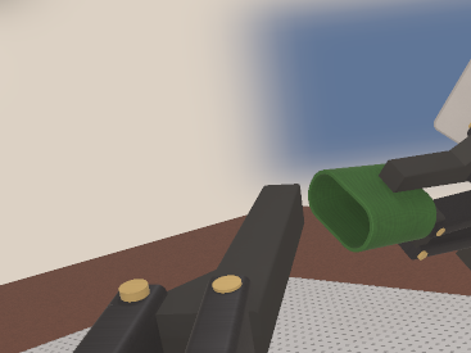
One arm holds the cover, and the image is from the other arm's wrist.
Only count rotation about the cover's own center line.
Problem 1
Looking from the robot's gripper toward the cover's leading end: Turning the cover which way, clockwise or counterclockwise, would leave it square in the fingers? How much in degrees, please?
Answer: counterclockwise, 7°
